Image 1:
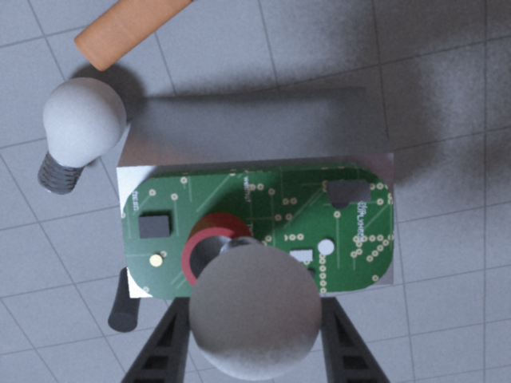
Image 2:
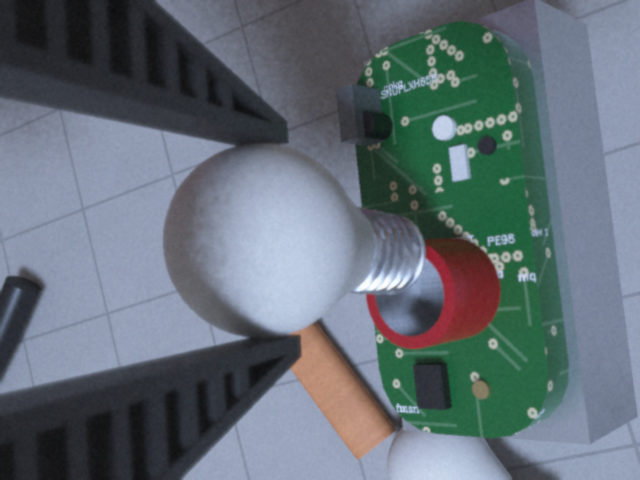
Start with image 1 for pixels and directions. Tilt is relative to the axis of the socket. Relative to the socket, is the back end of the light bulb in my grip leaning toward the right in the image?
Yes

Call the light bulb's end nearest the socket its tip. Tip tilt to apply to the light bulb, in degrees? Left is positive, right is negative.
-6°

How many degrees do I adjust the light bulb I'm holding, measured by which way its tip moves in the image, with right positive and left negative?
6°

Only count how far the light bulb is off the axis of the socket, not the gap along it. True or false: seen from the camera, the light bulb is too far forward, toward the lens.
True

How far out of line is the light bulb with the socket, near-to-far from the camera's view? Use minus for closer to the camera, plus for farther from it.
-1.8 mm

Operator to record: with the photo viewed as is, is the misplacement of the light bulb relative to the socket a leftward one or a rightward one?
Rightward

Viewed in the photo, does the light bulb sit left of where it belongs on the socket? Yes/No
No
